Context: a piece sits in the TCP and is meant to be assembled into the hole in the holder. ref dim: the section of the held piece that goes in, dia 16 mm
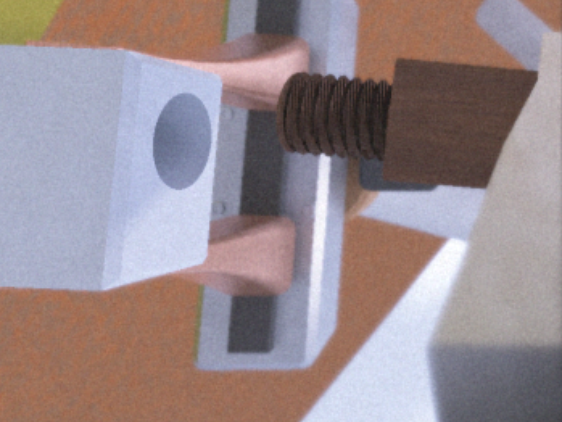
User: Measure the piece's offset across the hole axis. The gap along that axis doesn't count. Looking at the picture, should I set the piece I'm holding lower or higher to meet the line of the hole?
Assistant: lower
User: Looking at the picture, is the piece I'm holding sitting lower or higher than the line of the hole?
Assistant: higher
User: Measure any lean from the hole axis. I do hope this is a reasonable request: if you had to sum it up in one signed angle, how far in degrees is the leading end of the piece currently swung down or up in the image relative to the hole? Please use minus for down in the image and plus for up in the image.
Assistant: +3°
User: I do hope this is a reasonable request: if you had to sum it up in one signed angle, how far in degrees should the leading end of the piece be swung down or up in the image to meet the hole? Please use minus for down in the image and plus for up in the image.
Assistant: -3°
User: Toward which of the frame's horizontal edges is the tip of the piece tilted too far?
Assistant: Toward the top edge
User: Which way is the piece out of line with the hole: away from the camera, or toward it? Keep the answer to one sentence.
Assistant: It is out of line away from the camera.
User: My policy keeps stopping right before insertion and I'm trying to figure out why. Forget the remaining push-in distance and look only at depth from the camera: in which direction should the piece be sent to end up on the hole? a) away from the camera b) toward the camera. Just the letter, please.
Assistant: b
